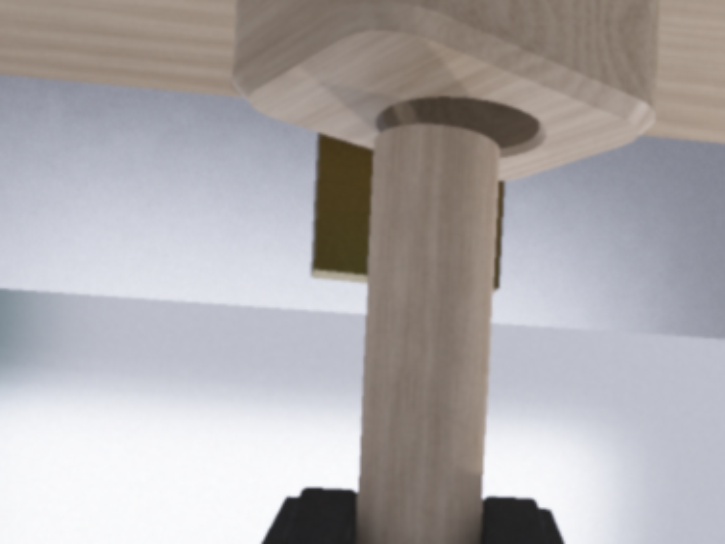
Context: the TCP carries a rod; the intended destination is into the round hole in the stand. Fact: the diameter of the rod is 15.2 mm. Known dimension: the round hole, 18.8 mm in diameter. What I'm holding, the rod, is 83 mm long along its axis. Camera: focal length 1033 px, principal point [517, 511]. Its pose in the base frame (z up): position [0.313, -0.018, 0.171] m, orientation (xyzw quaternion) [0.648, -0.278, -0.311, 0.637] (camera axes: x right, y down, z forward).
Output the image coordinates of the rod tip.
[437, 147]

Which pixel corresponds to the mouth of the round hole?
[461, 130]

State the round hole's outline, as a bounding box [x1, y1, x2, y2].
[383, 99, 539, 157]

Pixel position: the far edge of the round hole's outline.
[459, 156]

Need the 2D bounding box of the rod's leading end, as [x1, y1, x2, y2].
[374, 124, 499, 168]

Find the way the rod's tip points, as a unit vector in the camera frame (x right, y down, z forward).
[0.05, -1.00, -0.01]

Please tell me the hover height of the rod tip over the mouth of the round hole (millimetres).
1.9

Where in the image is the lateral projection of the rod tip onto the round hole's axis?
[460, 145]

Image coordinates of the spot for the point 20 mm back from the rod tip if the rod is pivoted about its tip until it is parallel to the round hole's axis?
[429, 312]

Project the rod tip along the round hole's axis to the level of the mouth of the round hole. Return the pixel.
[438, 132]

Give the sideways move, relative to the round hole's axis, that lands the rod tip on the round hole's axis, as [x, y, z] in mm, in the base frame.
[2.6, -1.6, 0.0]

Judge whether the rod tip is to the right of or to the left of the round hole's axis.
Left

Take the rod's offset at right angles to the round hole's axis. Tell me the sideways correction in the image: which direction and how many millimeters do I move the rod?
Right, 2.8 mm

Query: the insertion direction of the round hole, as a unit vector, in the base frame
[0.00, 0.00, -1.00]

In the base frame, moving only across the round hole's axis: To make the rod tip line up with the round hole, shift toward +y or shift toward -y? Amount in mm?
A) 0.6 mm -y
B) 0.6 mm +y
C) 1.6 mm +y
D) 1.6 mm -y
D
